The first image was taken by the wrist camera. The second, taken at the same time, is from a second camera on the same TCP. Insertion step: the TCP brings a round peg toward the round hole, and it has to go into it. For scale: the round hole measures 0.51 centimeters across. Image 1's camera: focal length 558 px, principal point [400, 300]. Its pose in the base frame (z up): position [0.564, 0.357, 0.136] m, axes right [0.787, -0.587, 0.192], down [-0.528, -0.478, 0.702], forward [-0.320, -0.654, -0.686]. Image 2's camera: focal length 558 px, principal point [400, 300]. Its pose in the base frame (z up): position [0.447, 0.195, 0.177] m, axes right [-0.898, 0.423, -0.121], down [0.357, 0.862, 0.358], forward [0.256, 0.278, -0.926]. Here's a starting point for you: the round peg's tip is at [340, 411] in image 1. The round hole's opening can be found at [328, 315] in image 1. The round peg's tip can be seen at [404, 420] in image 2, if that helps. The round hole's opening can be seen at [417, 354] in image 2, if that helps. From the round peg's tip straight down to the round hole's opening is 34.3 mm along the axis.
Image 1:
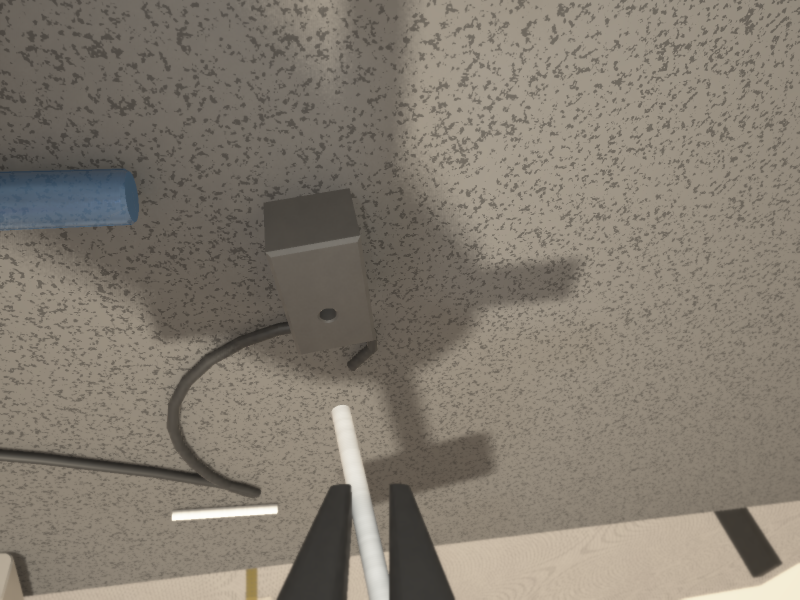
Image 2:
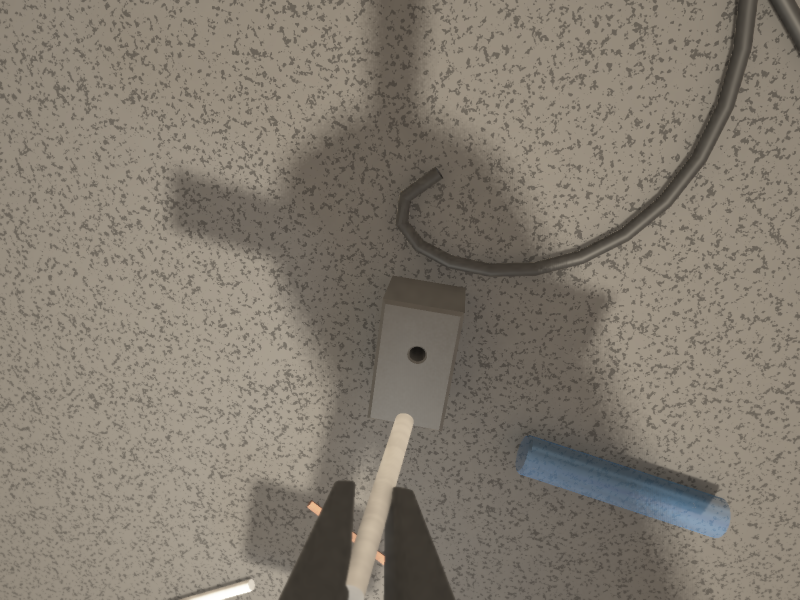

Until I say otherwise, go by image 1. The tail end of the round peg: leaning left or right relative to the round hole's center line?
right
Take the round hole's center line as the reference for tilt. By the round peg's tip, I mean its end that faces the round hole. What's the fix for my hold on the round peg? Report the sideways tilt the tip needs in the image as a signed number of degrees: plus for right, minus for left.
3.4°
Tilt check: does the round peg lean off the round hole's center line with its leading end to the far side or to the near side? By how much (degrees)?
4.0° to the far side
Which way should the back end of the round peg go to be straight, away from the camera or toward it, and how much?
Away from the camera, 4.0 degrees.
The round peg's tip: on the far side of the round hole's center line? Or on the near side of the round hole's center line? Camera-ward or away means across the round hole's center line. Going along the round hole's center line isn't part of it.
near side
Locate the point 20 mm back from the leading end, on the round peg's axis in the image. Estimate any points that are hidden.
[356, 481]
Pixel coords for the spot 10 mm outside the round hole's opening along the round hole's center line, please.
[331, 341]
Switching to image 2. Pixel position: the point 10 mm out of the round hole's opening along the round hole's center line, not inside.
[414, 370]
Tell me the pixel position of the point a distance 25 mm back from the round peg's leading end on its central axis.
[382, 491]
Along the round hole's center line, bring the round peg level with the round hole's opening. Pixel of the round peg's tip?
[417, 359]
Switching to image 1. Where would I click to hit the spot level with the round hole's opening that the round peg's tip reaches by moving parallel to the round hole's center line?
[326, 312]
